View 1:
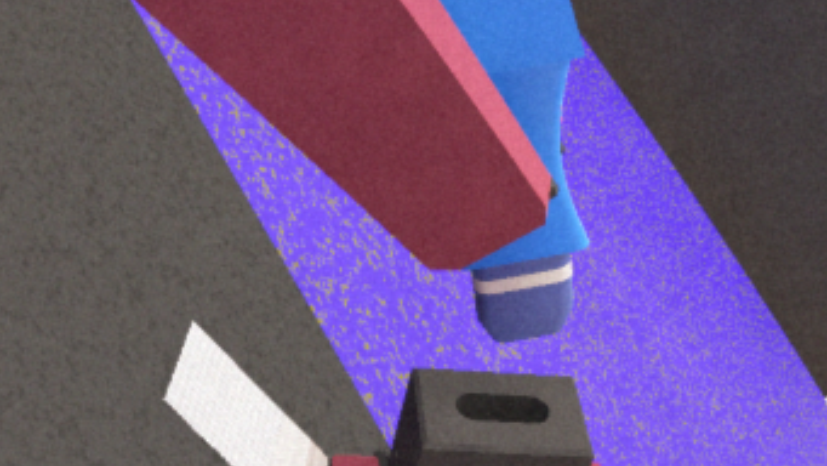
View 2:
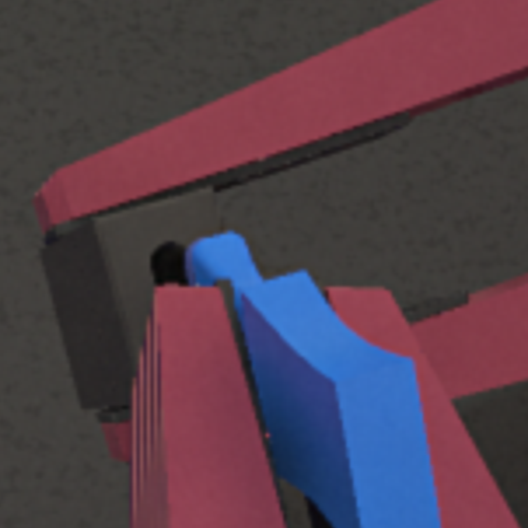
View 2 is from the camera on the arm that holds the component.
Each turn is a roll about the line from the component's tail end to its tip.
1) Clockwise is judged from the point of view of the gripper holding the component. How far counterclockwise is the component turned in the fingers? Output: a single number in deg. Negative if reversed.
16
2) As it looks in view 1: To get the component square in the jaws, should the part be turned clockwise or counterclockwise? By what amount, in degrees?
16° clockwise
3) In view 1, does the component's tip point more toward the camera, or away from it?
away
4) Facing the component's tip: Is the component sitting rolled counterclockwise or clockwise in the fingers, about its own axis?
clockwise
